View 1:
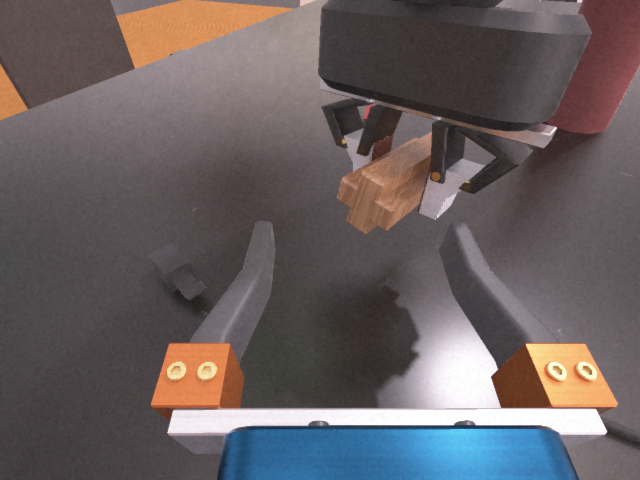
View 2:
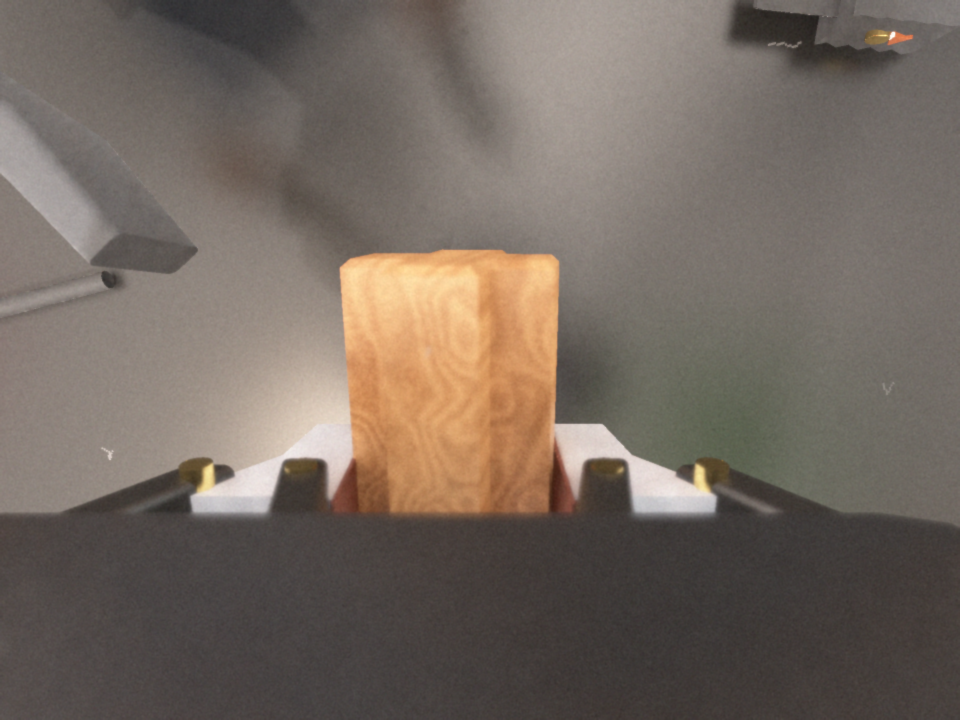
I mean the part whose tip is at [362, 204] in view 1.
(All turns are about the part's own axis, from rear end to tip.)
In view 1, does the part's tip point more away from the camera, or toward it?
toward
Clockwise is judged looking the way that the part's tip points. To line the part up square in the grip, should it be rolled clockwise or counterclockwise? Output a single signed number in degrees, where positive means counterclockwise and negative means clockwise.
-10
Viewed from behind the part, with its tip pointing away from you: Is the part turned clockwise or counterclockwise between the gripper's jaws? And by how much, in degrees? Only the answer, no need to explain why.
counterclockwise, 10 degrees
